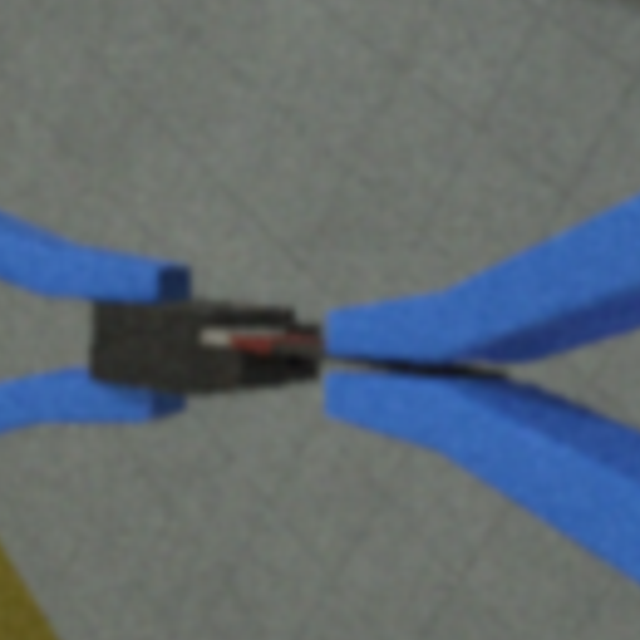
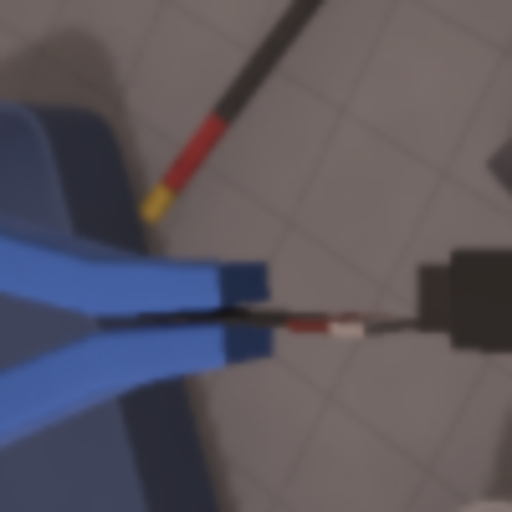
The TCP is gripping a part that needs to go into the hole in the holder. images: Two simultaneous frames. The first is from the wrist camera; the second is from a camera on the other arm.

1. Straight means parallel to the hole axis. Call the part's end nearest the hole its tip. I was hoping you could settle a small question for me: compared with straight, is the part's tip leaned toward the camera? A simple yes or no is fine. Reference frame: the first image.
No

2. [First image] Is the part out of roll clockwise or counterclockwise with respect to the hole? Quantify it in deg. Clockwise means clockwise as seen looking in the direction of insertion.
Clockwise, 2.0°

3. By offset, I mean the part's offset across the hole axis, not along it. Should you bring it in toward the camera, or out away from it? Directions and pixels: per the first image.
Out away from it

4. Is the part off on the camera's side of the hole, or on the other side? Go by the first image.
the camera's side

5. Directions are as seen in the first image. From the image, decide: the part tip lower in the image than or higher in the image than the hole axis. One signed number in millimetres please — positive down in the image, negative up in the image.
-1.7

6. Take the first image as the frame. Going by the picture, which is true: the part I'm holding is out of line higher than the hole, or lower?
higher
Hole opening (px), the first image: (282, 356)
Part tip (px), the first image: (236, 335)
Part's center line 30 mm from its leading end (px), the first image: (459, 373)
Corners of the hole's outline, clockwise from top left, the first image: (252, 348), (312, 344), (311, 363), (251, 368)
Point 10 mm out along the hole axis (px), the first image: (352, 365)
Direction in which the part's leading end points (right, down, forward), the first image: [-0.65, -0.11, 0.76]
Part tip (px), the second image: (393, 327)
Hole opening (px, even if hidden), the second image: (462, 295)
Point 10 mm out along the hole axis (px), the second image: (391, 293)
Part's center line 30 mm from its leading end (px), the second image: (184, 312)
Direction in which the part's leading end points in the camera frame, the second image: [0.76, 0.04, -0.64]
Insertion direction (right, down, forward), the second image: [0.72, 0.01, -0.69]
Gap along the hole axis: 1.1 mm
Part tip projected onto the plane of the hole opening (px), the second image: (401, 327)
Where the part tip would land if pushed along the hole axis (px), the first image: (228, 334)

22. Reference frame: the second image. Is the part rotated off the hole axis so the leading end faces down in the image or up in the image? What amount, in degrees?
Down, 1.1°
